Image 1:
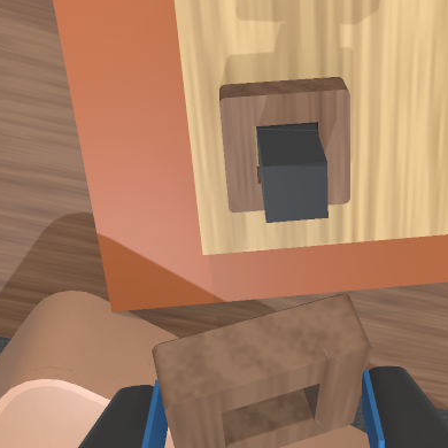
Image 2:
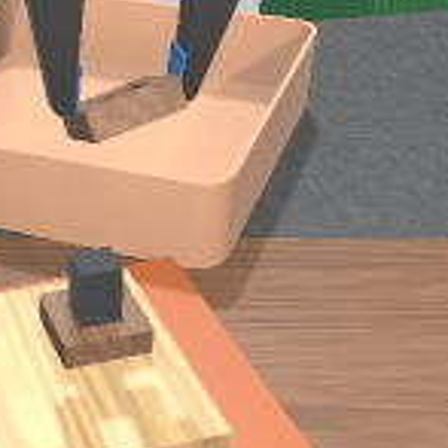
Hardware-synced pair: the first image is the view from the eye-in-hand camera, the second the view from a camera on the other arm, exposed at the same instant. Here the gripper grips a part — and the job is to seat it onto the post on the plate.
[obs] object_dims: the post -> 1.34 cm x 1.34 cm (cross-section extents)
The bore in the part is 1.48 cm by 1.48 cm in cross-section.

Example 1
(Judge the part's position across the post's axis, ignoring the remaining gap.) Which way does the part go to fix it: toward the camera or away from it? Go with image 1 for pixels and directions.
Toward the camera, 6.2 mm.
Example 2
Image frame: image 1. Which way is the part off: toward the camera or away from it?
Away from the camera, 6.2 mm.
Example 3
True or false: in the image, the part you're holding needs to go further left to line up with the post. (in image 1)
False
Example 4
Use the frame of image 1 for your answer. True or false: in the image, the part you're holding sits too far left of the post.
True
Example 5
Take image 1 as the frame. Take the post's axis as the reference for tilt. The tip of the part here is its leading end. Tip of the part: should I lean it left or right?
Right.
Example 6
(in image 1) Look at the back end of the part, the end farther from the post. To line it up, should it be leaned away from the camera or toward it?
Toward it
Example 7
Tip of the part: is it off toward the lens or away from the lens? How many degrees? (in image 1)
Toward the lens, 25°
